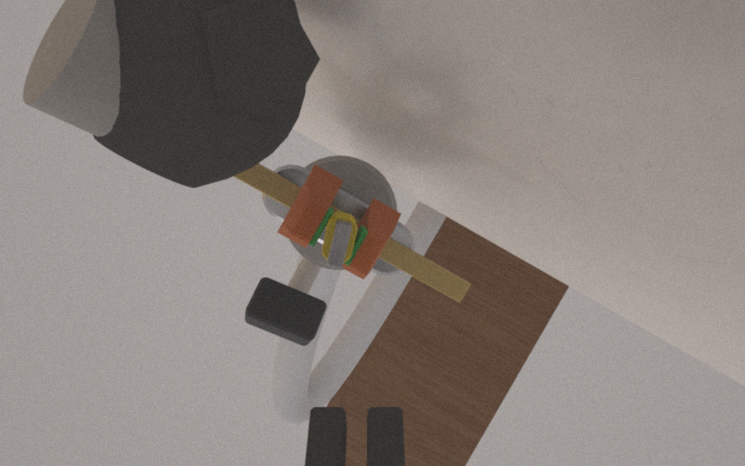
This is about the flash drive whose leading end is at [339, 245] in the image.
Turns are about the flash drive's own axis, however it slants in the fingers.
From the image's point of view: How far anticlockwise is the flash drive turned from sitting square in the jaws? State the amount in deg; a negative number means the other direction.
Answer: 16

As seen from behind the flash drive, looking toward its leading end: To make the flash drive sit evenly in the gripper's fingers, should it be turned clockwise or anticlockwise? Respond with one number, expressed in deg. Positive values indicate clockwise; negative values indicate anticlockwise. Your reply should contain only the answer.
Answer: -16
